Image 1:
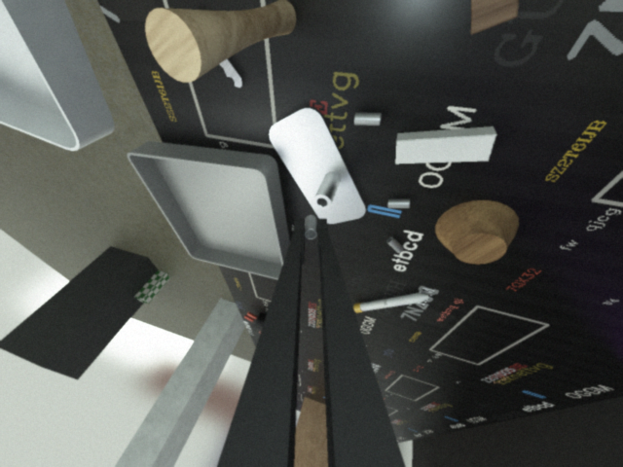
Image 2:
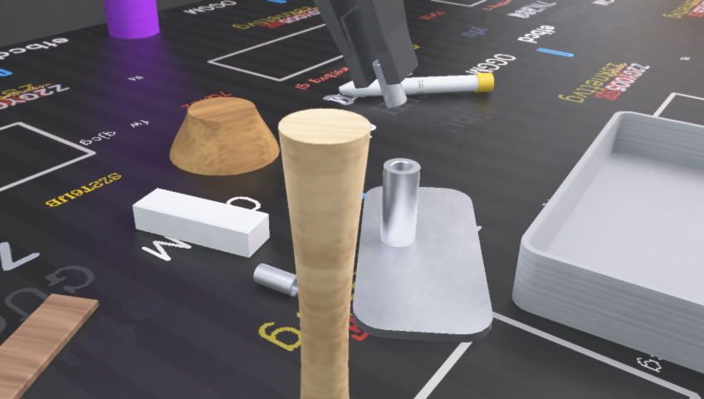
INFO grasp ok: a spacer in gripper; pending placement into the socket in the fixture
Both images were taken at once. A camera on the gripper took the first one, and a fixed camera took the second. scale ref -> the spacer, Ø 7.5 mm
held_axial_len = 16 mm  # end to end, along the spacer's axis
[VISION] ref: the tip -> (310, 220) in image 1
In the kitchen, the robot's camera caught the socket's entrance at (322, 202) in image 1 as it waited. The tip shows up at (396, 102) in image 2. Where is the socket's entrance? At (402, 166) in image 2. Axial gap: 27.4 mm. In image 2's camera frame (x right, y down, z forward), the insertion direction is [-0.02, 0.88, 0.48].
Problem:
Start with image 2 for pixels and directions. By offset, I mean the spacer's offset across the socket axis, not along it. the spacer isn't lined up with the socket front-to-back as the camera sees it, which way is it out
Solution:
forward, toward the camera
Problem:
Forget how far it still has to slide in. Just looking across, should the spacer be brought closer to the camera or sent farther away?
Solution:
farther away
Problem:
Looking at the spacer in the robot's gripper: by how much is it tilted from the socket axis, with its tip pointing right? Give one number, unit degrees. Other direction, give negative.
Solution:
21
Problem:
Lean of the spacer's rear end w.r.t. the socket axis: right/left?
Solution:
Left
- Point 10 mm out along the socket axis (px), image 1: (318, 211)
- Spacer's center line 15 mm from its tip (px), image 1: (310, 233)
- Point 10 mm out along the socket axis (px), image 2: (403, 141)
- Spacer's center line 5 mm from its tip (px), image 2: (392, 89)
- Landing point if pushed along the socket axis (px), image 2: (392, 172)
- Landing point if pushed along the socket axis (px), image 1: (322, 195)
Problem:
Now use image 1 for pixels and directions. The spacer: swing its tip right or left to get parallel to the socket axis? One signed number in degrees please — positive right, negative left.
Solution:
13
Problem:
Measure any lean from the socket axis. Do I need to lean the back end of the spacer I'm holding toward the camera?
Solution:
No.
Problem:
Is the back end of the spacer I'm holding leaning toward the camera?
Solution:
Yes.
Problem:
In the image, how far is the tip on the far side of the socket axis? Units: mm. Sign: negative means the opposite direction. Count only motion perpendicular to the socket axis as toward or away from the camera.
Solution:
-6.4
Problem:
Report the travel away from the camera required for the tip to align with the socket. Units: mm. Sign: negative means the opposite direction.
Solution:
6.4
